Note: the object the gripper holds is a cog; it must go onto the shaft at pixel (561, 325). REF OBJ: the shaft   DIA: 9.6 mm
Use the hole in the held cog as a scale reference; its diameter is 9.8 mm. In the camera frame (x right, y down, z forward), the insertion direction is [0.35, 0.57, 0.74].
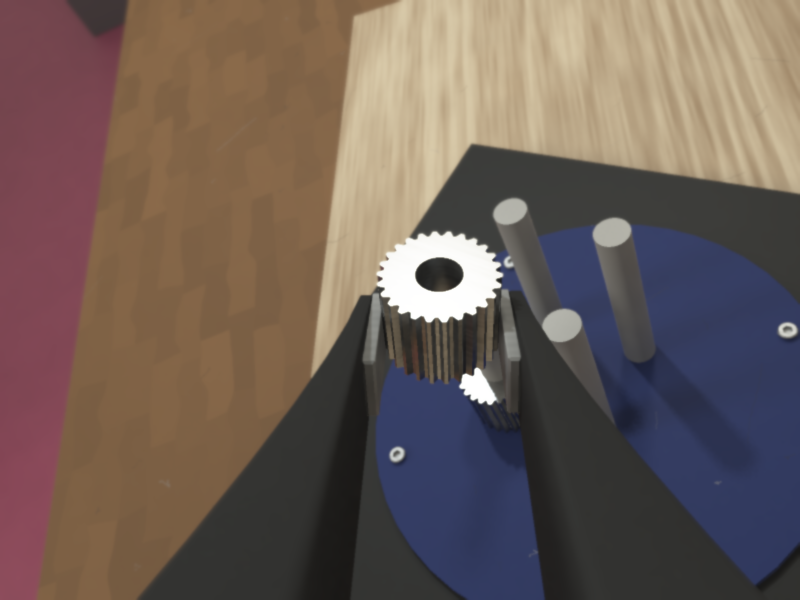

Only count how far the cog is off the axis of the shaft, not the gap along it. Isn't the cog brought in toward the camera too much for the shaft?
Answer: Yes

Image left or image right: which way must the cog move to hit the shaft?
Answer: Image right

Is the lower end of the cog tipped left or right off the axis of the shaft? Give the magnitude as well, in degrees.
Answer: left, 18°

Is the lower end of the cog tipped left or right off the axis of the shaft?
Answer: left

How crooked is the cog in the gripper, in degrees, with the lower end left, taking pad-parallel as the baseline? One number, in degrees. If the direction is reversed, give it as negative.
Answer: 0
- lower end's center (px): (441, 337)
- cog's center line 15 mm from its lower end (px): (439, 290)
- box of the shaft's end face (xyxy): [542, 309, 581, 341]
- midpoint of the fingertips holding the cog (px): (441, 315)
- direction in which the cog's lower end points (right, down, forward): [0.06, 0.67, 0.74]
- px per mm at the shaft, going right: 4.1
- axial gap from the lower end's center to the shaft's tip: 25.9 mm
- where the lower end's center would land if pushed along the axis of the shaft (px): (475, 395)
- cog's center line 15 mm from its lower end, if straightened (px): (418, 297)
